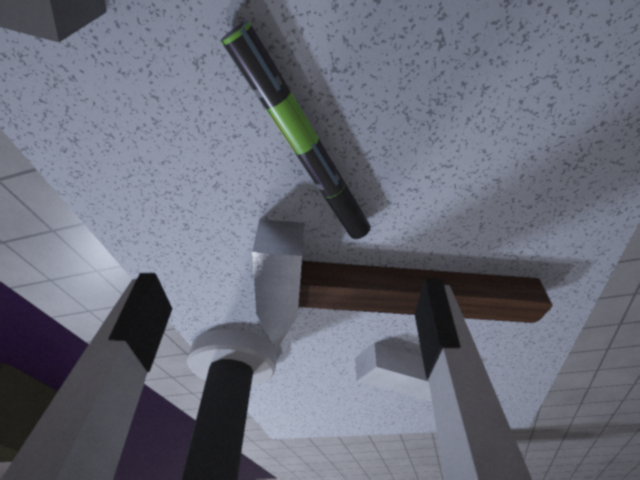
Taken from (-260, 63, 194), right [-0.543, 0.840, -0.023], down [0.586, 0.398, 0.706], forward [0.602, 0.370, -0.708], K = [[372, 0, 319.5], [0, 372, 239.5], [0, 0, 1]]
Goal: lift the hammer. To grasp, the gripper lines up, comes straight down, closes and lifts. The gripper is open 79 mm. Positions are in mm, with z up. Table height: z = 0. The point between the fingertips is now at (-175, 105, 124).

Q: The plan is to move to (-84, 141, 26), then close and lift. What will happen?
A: It swings in the fingers, since they grip too far from its center of mass.

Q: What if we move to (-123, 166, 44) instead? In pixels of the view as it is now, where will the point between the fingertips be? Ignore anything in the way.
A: (346, 265)

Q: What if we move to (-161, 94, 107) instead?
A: (248, 264)

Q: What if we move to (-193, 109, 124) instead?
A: (334, 268)

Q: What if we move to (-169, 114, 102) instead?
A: (310, 261)
